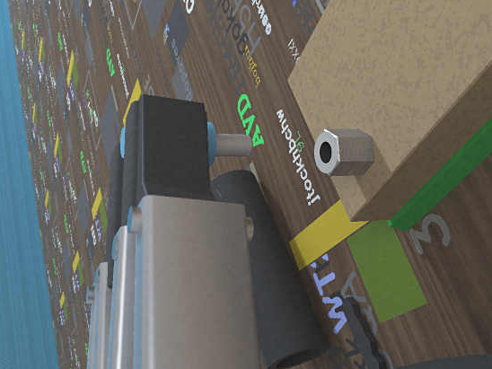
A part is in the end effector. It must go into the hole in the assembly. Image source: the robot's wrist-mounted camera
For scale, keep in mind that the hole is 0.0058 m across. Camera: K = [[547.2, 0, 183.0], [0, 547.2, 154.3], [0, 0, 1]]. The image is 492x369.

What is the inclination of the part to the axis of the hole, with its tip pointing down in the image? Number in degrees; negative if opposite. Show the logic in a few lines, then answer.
Tip at (250, 145)
30 mm back along its center line: (131, 142)
If it were straight, that would be at (132, 146)
The difference has a component of 3.2 px up in the image
At about 4.32 px/mm, that's 3.2 / 4.32 = 0.7 mm
Its rear end leans asin(0.7 / 30) = 1° that way, so its tip points down in the image
So: 1
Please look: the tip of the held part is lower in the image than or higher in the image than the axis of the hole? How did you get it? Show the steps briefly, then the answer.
Tip at (250, 145), hole at (325, 152)
Gap along the axis ≈ 23.1 mm
Pushed straight in, it lands at (330, 145)
Its miss has a component of 7.0 px up in the image
Scale that way ≈ 3.79 px/mm
Offset = 7.0 / 3.79 = 1.8 mm
So: Higher
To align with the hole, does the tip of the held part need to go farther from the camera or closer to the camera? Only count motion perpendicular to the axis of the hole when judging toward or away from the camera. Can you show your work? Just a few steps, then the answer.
Tip at (250, 145), hole at (325, 152)
Gap along the axis ≈ 23.1 mm
Pushed straight in, it lands at (330, 145)
Its miss has a component of 4.6 px closer to the camera
Scale that way ≈ 2.15 px/mm
Offset = 4.6 / 2.15 = 2.1 mm
So: Farther
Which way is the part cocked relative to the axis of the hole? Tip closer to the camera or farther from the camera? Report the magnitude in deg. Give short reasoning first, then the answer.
If it were straight, the part would be seen about 65° from end-on
It's seen about 65° from end-on
Its rear end leans 65 - 65 = 0°
So: 0°
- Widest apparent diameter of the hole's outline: 22 px
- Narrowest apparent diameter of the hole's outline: 12 px
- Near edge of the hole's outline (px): (332, 152)
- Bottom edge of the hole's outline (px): (325, 163)
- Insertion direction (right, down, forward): [0.95, -0.01, 0.32]
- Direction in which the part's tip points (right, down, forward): [0.95, 0.02, 0.30]
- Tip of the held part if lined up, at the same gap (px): (246, 153)
